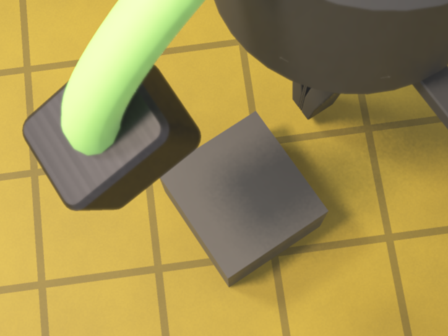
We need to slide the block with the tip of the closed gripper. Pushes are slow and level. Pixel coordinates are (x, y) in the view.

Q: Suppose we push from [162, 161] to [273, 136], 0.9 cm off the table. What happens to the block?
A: It slides, and turns clockwise by about 15° (seen from above).
